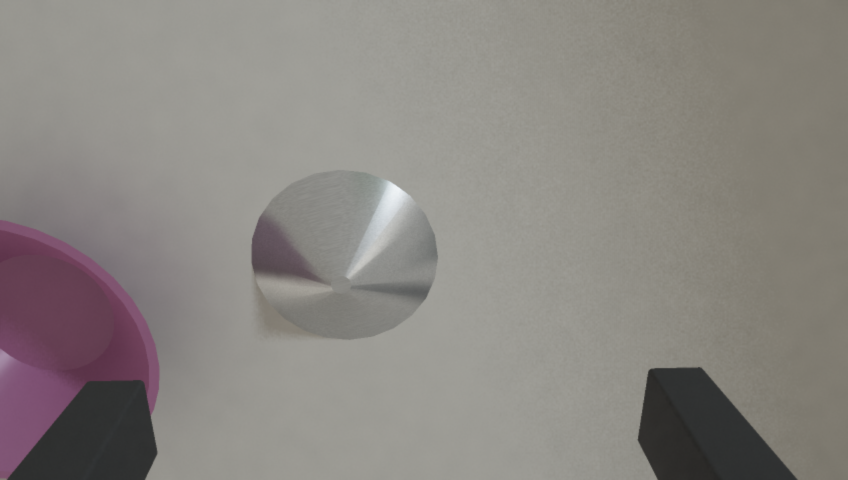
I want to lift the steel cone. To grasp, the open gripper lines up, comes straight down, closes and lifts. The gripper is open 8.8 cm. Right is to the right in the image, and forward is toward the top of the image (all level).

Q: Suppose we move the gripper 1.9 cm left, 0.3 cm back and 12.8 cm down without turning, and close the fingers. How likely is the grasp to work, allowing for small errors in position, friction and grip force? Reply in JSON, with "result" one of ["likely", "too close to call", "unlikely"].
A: {"result": "unlikely"}

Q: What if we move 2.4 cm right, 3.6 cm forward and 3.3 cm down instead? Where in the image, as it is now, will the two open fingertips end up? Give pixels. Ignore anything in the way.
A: (298, 169) and (723, 164)

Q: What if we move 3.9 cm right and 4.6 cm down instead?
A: (376, 293) and (732, 287)

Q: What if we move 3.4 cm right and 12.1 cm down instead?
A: (369, 193) and (621, 189)

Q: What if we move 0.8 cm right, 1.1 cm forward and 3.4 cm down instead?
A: (232, 276) and (631, 269)

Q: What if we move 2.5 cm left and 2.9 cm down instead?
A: (77, 336) and (484, 328)

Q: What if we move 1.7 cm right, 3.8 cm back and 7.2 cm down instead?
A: (307, 368) and (599, 361)

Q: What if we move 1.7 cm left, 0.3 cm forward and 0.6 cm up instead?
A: (32, 428) and (560, 415)
